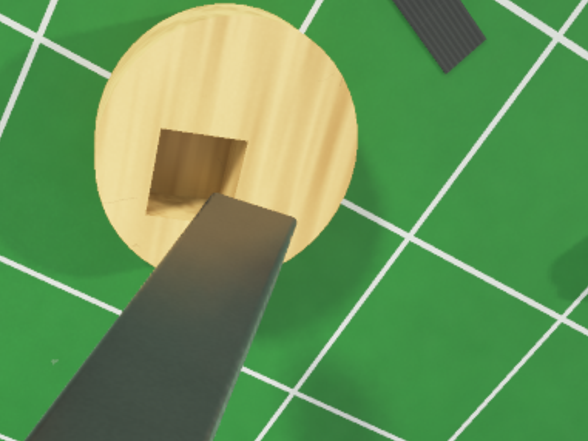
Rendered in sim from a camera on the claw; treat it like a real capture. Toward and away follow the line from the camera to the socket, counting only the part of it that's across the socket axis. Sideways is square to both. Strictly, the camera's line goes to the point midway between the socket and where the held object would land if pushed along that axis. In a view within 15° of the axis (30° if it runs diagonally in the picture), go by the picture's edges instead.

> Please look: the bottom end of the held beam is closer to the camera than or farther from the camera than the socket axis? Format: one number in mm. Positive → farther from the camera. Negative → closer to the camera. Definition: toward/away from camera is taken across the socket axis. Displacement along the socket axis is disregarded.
+9.6
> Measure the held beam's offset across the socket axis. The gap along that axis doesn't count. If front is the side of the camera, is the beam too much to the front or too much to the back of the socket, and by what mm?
Too much to the back, 9.6 mm.
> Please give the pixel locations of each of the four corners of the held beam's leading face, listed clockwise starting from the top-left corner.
(211, 190), (299, 218), (269, 300), (187, 272)
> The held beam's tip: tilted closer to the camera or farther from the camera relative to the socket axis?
farther
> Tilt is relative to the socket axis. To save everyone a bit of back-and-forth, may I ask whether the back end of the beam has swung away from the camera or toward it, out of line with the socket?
Toward
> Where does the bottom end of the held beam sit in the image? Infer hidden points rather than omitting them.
(241, 246)
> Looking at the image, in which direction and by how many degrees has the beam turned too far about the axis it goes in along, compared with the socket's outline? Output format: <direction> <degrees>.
clockwise 4
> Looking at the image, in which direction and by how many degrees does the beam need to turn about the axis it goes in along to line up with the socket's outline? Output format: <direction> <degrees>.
counterclockwise 4
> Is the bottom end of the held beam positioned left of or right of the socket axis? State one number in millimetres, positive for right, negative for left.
+4.5
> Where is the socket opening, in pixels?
(195, 178)
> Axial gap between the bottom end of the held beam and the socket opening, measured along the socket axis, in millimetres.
27.5 mm
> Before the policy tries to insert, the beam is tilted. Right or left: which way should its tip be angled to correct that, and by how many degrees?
Left, 16 degrees
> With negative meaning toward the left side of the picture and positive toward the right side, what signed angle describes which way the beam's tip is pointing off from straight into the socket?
+16°
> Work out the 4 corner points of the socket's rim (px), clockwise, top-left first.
(160, 128), (248, 141), (227, 226), (145, 214)
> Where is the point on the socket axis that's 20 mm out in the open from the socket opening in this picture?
(204, 205)
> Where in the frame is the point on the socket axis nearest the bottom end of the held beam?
(208, 216)
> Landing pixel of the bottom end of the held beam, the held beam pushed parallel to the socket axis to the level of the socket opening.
(224, 206)
